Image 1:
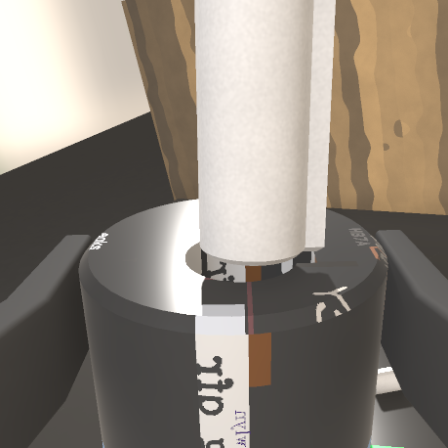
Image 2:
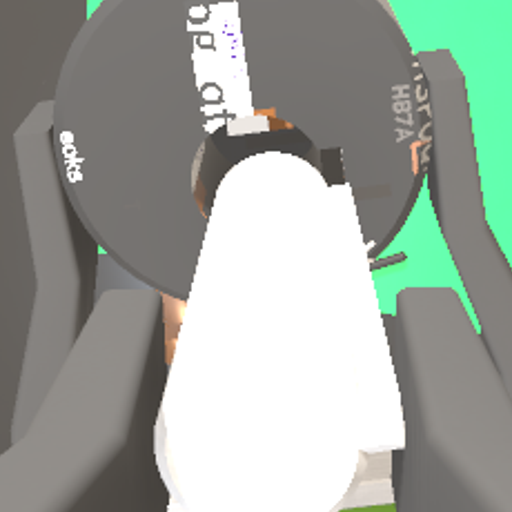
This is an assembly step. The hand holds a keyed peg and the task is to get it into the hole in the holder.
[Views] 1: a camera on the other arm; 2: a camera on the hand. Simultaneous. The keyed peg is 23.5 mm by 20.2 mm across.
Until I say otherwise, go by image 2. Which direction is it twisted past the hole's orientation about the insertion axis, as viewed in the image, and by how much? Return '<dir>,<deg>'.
counterclockwise,1.8

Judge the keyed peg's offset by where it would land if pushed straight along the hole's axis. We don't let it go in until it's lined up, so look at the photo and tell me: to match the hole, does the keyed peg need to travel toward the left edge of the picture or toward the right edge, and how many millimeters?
Toward the left edge, 2.9 mm

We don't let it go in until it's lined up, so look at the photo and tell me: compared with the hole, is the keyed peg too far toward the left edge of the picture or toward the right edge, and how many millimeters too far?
Toward the right edge, 2.9 mm

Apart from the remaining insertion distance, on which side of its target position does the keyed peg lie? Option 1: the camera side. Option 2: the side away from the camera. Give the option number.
2

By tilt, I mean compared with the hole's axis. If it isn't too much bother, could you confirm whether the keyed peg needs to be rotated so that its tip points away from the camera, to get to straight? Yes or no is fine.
No
